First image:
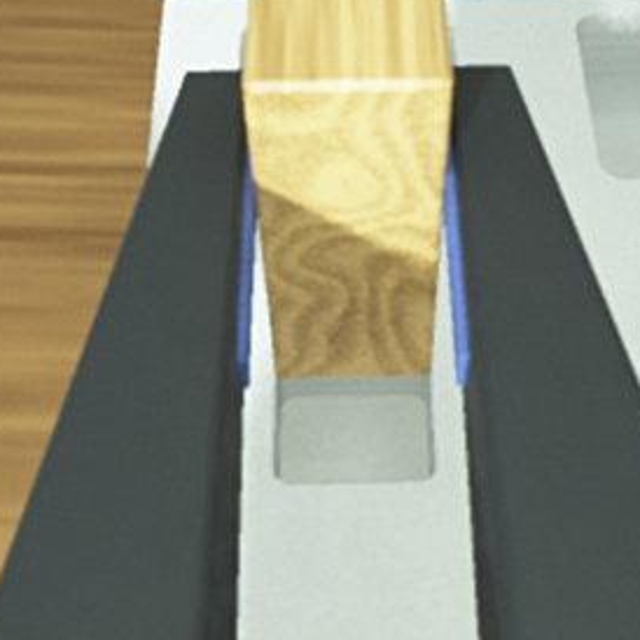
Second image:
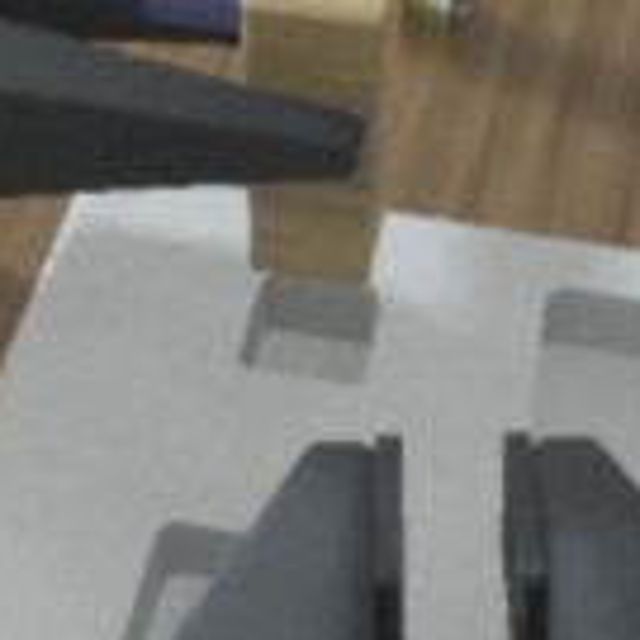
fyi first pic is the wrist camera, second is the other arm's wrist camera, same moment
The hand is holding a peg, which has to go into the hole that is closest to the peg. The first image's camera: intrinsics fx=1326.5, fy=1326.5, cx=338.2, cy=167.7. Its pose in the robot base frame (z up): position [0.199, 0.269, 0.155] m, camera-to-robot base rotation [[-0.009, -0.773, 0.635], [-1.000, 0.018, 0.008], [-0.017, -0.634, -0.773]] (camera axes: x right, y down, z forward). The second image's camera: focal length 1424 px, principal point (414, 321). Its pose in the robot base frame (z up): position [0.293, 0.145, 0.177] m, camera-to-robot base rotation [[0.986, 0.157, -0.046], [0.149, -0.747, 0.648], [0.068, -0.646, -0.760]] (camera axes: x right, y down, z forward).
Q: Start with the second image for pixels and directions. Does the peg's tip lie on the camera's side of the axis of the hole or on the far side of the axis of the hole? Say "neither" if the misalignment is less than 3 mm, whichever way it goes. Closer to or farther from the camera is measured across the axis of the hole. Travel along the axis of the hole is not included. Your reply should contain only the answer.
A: neither
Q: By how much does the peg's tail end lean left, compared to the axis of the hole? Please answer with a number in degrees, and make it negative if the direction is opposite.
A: 0.0
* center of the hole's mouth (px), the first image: (353, 408)
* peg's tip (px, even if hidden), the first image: (352, 312)
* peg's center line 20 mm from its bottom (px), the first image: (349, 187)
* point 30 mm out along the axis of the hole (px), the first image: (350, 246)
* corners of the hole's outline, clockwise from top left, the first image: (275, 341), (428, 339), (436, 479), (272, 482)
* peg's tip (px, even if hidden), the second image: (319, 238)
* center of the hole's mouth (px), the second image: (311, 326)
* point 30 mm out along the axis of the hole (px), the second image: (315, 167)
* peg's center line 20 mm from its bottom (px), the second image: (322, 121)
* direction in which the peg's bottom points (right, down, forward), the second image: [-0.07, 0.65, 0.76]
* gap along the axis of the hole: 18 mm
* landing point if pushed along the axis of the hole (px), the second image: (317, 327)
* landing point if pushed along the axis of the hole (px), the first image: (353, 401)
